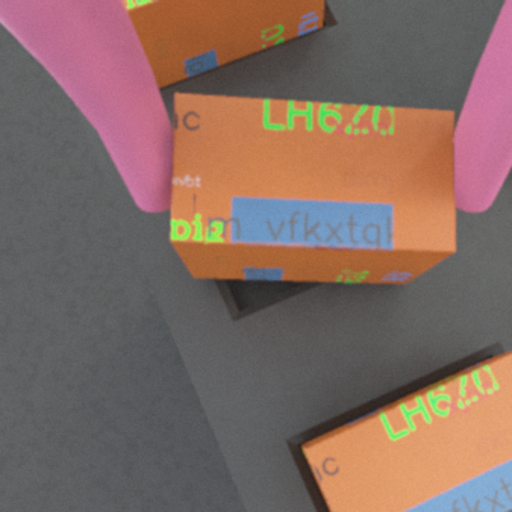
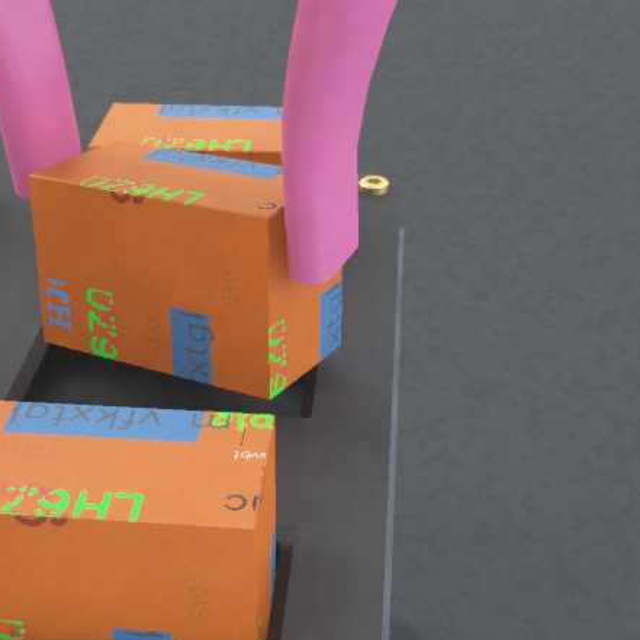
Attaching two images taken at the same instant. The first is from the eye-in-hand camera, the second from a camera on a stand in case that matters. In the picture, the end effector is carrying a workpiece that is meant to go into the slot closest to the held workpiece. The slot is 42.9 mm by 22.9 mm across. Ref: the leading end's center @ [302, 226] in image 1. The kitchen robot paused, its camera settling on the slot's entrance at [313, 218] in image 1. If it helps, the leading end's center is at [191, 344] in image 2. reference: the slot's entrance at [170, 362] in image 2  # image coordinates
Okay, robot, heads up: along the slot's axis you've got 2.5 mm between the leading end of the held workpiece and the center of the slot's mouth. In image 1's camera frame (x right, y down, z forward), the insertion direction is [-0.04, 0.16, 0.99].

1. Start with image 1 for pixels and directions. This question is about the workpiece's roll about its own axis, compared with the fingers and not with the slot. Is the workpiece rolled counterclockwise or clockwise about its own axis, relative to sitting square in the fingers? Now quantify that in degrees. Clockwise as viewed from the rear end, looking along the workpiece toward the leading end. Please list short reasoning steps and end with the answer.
Across its leading end, its midline runs from [195, 222] to [405, 230]
Square in the fingers, that would run from [195, 223] to [405, 229]
So it's rolled about 1° clockwise
So: 1° clockwise
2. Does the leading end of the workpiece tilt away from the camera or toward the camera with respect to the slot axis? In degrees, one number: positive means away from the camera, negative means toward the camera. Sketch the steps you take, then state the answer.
Leading end at [302, 226]
20 mm back along its center line: [312, 191]
If it were straight, that would be at [305, 179]
The difference has a component of 11.1 px toward the camera
At about 5.82 px/mm, that's 11.1 / 5.82 = 1.9 mm
Its rear end leans asin(1.9 / 20) = 5° that way, so its leading end points away from the camera
So: 5
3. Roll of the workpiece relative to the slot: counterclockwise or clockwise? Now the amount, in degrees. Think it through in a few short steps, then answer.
Across its leading end, its midline runs from [195, 222] to [405, 230]
Matched to the slot, that would run from [204, 267] to [396, 188]
So it's rolled about 25° clockwise
So: 25° clockwise
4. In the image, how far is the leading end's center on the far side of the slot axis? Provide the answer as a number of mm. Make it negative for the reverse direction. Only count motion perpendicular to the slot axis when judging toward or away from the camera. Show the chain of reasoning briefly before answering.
Image 1: leading end at [302, 226], slot at [313, 218]
Image 2: leading end at [191, 344], slot at [170, 362]
Let g be the gap along the axis, d the offset away from image 1's camera, and s the offset to the right in image 1
s ≈ -2.0 mm
In image 1 it looks -1.9 mm out along the axis: 0.39 g + 0.92 d + 0.02 s = -1.9
In image 2 it looks 2.6 mm out along the axis: 0.85 g - 0.4 d + 0.34 s = 2.6
Solving: g = 2.4 mm, d = -3.0 mm
So: -3.0
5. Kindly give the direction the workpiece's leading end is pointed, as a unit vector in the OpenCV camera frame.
[-0.10, 0.06, 0.99]
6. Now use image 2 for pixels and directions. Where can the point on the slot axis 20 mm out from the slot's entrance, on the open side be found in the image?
[163, 249]
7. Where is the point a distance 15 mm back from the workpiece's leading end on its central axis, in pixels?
[187, 255]
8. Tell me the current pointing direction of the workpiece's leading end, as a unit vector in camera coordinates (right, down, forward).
[0.02, 0.89, 0.45]
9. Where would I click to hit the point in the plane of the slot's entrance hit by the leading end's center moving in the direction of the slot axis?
[192, 358]
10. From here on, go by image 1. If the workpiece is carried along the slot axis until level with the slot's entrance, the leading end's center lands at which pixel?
[302, 231]
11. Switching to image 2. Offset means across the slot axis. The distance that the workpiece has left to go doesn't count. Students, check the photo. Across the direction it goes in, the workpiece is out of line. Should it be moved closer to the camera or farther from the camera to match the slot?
Closer
